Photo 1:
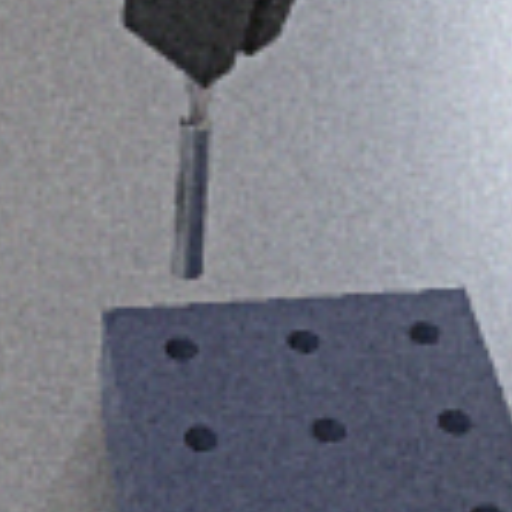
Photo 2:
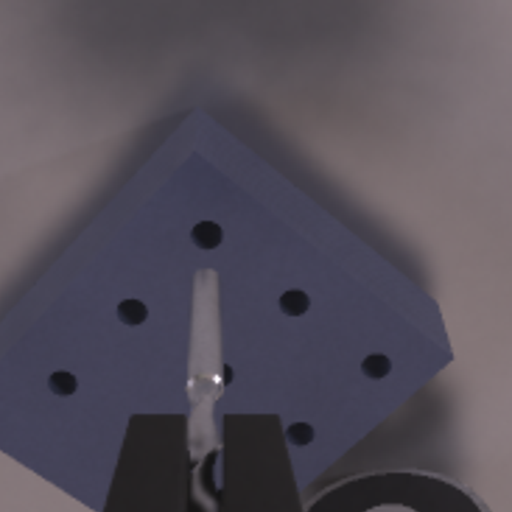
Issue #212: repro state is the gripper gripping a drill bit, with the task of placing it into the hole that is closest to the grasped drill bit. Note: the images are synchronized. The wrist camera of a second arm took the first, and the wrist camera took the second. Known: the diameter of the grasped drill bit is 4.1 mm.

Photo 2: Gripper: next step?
It's lined up and straight, so push it straight in.
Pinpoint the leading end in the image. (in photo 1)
(186, 272)
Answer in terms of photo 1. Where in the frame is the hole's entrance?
(181, 348)
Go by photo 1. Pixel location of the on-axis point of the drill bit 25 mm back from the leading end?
(196, 111)
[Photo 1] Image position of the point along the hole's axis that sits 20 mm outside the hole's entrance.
(188, 226)
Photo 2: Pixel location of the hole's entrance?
(206, 235)
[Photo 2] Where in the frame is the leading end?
(206, 281)
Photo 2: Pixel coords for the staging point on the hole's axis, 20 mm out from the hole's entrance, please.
(204, 311)
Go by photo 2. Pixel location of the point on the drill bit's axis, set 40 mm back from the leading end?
(204, 484)
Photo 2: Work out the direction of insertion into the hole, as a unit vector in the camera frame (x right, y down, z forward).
[0.00, -0.51, 0.86]
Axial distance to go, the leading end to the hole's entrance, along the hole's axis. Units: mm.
12.6 mm
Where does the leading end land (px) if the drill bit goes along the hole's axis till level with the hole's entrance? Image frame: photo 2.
(207, 235)
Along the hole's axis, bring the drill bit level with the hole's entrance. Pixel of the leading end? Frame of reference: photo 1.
(181, 348)
